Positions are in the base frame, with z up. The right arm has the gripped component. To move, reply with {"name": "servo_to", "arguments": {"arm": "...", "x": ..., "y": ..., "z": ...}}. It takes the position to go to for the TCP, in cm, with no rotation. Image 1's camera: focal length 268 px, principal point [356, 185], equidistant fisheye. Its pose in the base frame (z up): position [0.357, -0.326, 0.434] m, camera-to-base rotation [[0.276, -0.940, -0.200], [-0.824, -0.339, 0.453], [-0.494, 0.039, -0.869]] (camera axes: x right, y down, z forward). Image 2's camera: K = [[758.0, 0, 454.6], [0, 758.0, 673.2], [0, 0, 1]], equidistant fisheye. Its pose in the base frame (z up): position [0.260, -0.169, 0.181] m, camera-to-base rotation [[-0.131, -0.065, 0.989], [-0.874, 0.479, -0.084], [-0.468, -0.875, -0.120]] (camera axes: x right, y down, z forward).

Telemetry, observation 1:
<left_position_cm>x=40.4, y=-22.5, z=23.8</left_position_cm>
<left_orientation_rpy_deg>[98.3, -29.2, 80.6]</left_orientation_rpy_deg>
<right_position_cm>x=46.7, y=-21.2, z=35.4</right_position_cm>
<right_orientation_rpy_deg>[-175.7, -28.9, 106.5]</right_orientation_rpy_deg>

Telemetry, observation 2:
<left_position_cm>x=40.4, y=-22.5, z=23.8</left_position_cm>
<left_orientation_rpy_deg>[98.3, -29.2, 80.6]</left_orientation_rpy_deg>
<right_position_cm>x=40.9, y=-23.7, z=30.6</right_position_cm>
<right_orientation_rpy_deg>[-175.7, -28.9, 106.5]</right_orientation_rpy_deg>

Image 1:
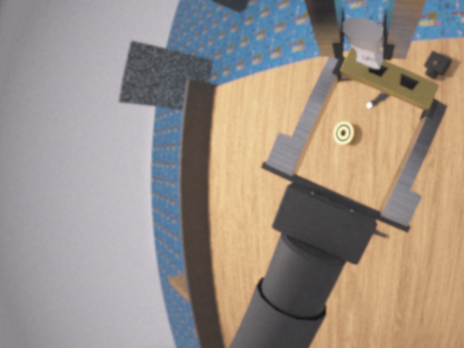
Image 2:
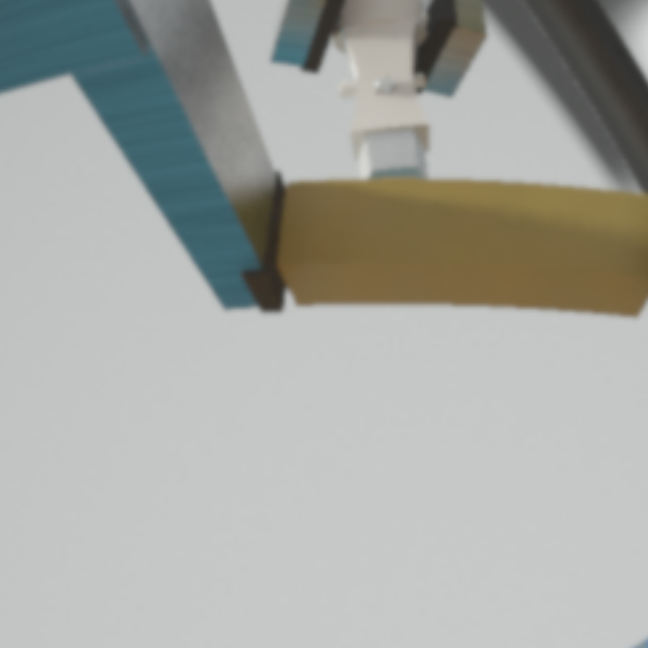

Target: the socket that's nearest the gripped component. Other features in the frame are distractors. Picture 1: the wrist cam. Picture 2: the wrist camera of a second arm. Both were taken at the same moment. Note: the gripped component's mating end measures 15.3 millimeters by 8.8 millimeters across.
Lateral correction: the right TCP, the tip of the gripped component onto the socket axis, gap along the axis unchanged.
{"name": "servo_to", "arguments": {"arm": "right", "x": 40.7, "y": -24.1, "z": 30.4}}
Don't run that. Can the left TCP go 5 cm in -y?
{"name": "servo_to", "arguments": {"arm": "left", "x": 40.4, "y": -27.5, "z": 23.8}}
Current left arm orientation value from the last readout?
[98.3, -29.2, 80.6]
